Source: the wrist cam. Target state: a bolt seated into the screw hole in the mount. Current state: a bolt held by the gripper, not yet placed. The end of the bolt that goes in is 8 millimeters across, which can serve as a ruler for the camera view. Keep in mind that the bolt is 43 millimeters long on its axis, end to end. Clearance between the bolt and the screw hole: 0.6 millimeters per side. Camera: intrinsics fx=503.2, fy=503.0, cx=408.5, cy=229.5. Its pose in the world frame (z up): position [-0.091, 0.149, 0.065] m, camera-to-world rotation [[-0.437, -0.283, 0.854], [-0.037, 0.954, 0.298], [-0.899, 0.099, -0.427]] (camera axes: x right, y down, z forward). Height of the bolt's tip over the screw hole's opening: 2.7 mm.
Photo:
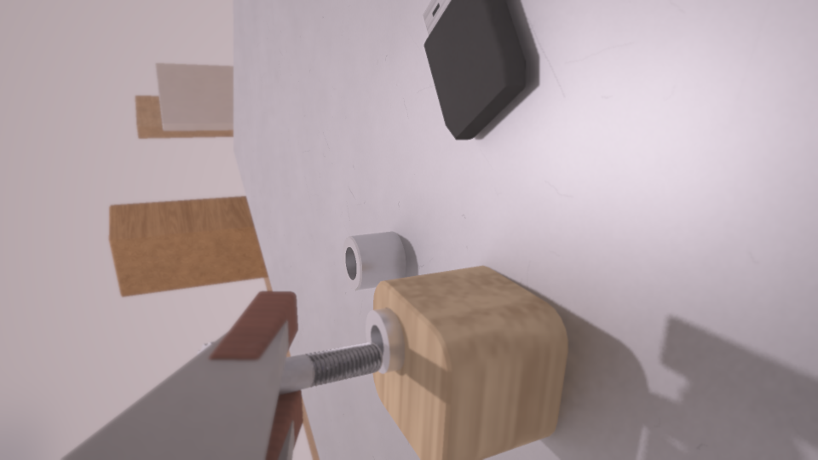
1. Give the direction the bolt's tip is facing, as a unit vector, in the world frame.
[0.28, 0.20, -0.94]

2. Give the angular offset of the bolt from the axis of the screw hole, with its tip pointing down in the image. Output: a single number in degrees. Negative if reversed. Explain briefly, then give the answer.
Tip at [373, 357]
20 mm back along its center line: [308, 370]
If it were straight, that would be at [298, 373]
The difference has a component of 1.6 px up in the image
At about 4.27 px/mm, that's 1.6 / 4.27 = 0.4 mm
Its rear end leans asin(0.4 / 20) = 1° that way, so its tip points down in the image
Final answer: +1

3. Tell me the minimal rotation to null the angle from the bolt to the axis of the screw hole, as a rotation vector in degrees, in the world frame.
[-12, 17, 0]

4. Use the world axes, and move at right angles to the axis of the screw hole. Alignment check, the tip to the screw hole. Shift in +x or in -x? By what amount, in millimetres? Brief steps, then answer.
Move down in the image ≈ -3.7 mm, along [-0.54, 0.84, 0.00]
Move away from the camera ≈ 2.6 mm, along [0.84, 0.54, 0.00]
x: -3.7 × -0.54 + 2.6 × 0.84 = 4.2 mm
Final answer: +x, 4.2 mm

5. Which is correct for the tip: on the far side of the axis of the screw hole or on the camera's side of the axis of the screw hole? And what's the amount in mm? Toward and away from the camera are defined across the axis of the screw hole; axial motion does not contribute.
camera's side, 2.6 mm

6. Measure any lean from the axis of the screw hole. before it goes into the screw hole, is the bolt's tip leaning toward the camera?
no
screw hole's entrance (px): [377, 341]
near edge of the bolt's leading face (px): [382, 355]
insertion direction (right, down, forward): [0.90, -0.10, 0.43]
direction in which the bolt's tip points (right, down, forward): [0.71, 0.02, 0.70]
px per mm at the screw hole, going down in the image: 3.8
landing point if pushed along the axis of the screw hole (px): [383, 355]
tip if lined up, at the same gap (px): [367, 343]
